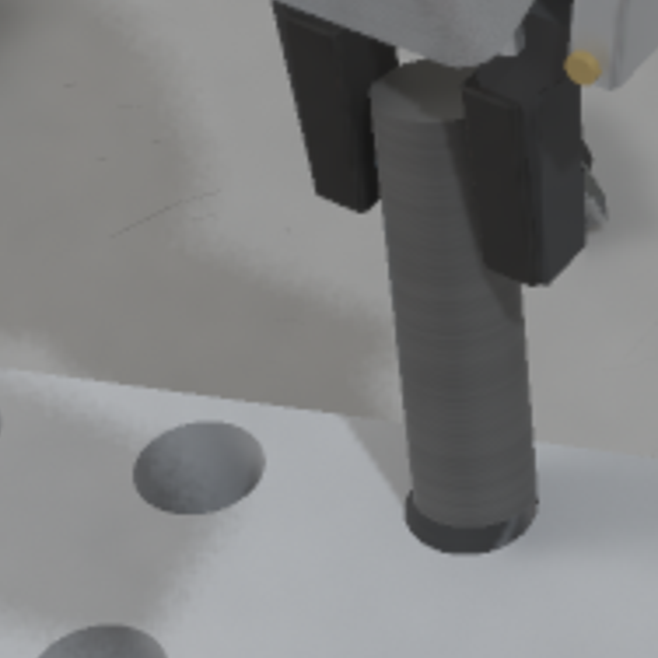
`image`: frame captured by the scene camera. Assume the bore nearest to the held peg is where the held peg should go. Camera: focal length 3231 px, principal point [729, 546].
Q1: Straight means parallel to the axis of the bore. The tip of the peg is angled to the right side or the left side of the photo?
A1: It is angled to the left side.
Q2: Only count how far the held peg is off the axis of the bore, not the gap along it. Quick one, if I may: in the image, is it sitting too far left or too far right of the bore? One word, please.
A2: right
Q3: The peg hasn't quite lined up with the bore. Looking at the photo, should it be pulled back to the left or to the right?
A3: It should be pulled back to the left.
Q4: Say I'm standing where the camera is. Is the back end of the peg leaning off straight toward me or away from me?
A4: Away
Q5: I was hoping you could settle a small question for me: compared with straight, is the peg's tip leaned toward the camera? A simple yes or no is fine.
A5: Yes
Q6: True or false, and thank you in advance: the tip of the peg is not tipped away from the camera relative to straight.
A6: True
